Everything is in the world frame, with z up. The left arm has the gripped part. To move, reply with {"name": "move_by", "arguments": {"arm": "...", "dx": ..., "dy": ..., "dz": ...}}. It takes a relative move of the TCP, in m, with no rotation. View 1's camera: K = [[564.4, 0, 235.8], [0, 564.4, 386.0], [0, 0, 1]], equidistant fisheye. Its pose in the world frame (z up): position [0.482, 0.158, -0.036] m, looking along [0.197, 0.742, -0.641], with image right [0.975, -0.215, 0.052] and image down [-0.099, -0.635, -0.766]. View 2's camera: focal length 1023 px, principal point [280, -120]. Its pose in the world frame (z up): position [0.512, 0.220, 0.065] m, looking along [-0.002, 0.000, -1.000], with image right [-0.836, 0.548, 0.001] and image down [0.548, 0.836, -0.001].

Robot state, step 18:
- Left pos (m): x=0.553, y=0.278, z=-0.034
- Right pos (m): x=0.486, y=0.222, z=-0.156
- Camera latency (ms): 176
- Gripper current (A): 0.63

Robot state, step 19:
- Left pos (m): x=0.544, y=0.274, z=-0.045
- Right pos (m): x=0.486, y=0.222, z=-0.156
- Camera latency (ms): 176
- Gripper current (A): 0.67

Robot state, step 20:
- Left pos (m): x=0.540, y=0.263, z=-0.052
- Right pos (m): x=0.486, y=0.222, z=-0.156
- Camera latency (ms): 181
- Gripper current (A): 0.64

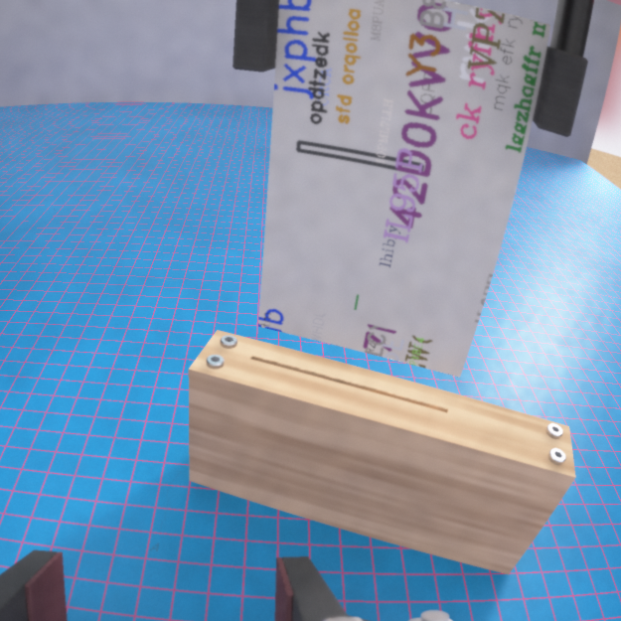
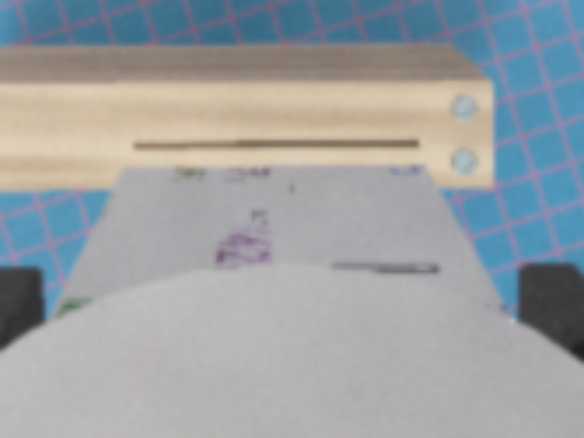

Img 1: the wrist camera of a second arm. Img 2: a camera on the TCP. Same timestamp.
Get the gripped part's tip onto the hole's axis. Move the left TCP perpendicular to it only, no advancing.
{"name": "move_by", "arguments": {"arm": "left", "dx": -0.001, "dy": -0.001, "dz": 0.000}}

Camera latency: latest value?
181 ms
